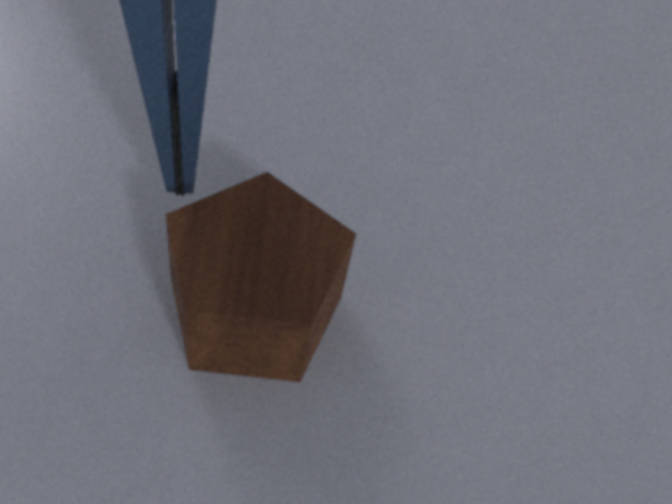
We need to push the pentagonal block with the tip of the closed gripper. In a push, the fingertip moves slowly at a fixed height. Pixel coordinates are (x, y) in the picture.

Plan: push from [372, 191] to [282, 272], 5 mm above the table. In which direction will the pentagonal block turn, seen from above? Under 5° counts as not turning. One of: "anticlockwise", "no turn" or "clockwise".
no turn
